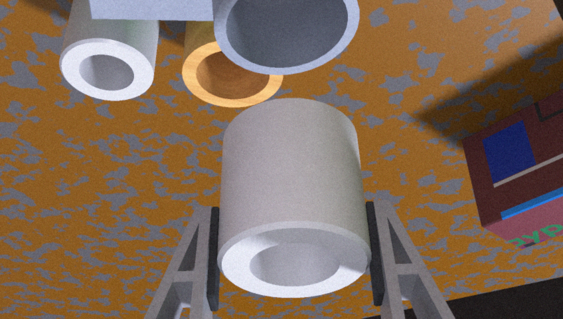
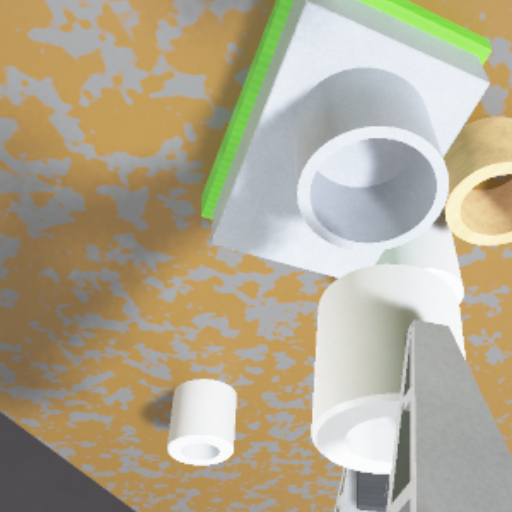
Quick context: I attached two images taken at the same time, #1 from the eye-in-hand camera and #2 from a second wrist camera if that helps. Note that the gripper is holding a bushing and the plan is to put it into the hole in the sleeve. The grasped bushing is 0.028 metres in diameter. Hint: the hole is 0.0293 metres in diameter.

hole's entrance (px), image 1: [287, 26]
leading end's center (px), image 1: [290, 144]
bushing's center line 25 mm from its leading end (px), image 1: [293, 249]
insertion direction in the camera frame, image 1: [-0.11, -0.83, 0.54]
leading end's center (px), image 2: [388, 312]
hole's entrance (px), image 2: [374, 194]
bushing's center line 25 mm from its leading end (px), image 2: [392, 423]
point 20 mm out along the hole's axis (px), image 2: [385, 252]
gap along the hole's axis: 33.9 mm
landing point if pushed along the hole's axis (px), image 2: [369, 206]
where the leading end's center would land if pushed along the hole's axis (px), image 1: [272, 27]
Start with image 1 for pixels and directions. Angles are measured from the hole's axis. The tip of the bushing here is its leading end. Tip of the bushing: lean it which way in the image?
Left
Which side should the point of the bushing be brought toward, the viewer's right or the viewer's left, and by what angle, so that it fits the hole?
The viewer's left, 5°
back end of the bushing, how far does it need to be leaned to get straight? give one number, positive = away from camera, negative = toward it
+5°
